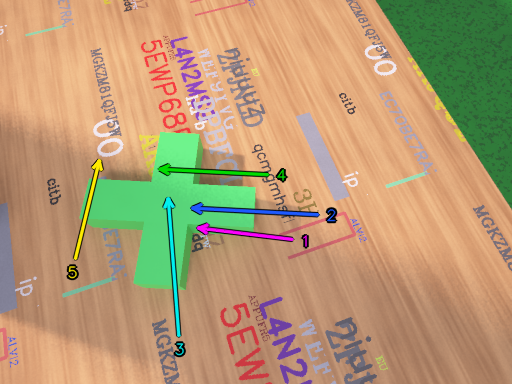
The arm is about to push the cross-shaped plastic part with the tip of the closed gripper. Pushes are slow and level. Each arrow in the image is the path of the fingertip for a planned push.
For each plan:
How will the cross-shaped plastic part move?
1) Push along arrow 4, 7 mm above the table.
It slides, and turns counterclockwise by about 30° (seen from above).
